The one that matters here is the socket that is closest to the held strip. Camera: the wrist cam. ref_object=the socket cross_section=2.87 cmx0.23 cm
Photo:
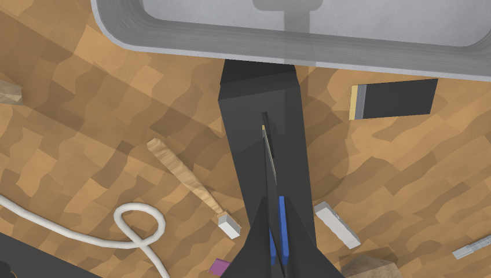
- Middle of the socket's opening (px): [268, 136]
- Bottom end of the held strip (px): [269, 149]
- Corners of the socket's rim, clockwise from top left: [261, 112], [266, 111], [274, 158], [270, 159]
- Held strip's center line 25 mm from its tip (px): [271, 184]
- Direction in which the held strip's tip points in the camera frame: [0.02, -0.53, 0.85]
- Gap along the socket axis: 15.7 mm
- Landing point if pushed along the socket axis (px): [267, 132]
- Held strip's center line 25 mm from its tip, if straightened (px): [271, 184]
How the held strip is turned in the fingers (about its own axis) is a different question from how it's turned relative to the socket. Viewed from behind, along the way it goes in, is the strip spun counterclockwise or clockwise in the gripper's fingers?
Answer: counterclockwise
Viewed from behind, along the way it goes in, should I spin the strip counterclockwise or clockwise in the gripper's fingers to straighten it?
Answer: clockwise
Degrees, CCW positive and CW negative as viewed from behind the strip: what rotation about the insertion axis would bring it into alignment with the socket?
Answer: -3°
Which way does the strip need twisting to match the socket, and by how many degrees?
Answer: Clockwise, 3°
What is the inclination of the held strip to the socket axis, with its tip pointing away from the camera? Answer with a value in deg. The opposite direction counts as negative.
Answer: 0
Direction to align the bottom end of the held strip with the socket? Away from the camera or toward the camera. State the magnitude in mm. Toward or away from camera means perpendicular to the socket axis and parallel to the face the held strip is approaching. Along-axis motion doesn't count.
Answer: Away, 2.4 mm
